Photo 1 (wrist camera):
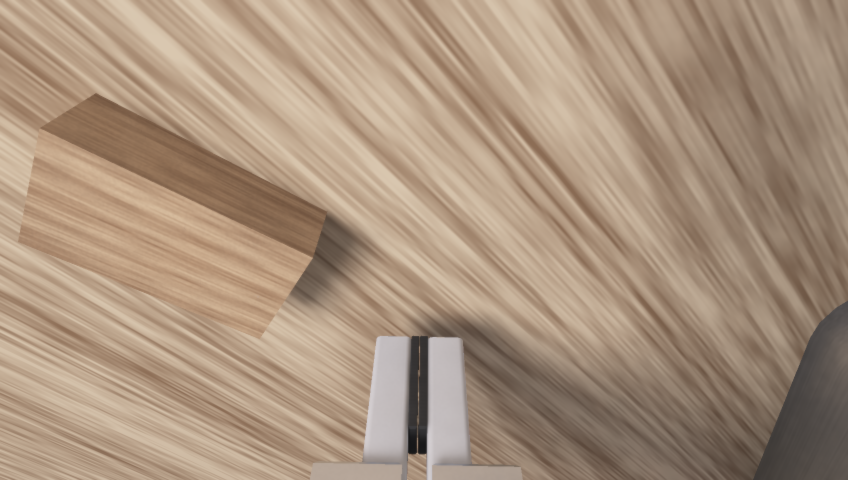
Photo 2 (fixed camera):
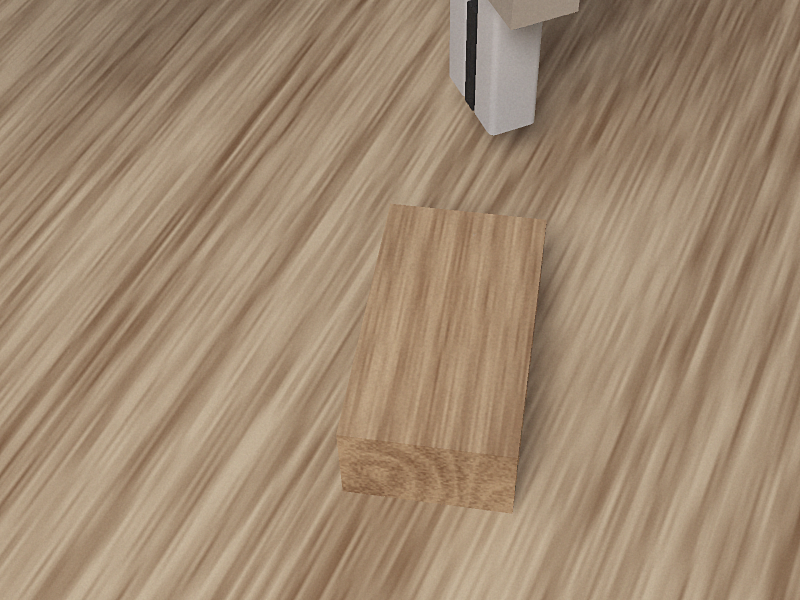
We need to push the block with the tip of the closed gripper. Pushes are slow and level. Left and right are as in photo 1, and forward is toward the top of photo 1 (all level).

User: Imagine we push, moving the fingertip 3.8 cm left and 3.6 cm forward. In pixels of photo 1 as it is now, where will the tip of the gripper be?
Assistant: [277, 257]

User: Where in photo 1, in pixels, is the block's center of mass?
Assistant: [184, 225]

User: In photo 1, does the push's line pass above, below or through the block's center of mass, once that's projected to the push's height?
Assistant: Above it

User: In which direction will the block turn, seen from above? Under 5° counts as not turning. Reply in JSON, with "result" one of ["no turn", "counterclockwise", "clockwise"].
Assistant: {"result": "counterclockwise"}
